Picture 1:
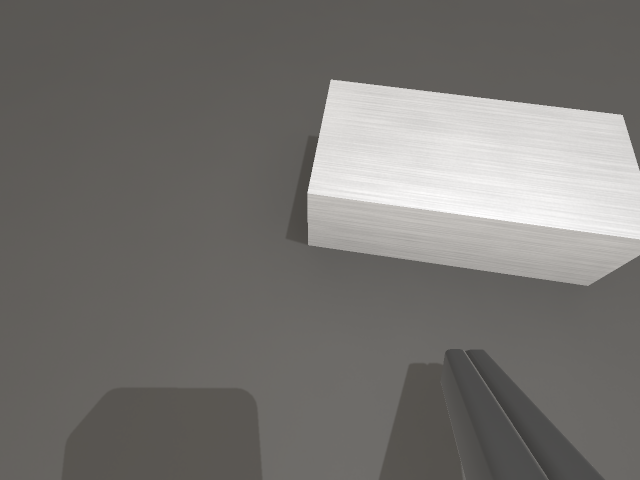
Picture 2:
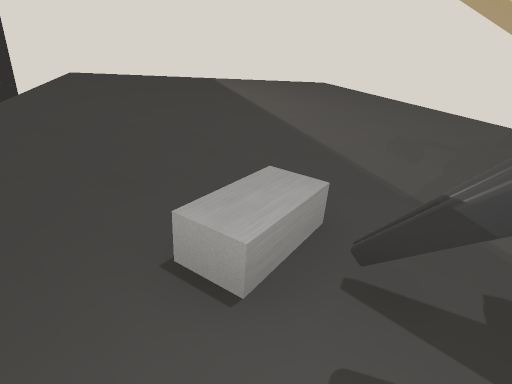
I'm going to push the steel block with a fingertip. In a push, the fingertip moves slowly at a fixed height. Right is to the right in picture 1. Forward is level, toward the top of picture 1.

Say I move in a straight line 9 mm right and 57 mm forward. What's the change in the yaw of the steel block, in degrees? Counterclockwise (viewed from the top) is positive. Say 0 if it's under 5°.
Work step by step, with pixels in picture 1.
The push goes from (461, 364) to (458, 203).
In picture 1, it goes mostly up.
The center of mass is at (459, 182).
The push's line passes through the center of mass.
Pushing up, through the center of mass, slides it with almost no turn.
Answer: 0

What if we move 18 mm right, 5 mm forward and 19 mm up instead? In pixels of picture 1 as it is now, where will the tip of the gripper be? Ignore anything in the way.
(552, 328)

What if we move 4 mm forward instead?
(459, 350)

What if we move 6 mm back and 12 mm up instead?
(481, 378)

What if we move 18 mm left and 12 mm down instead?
(391, 371)
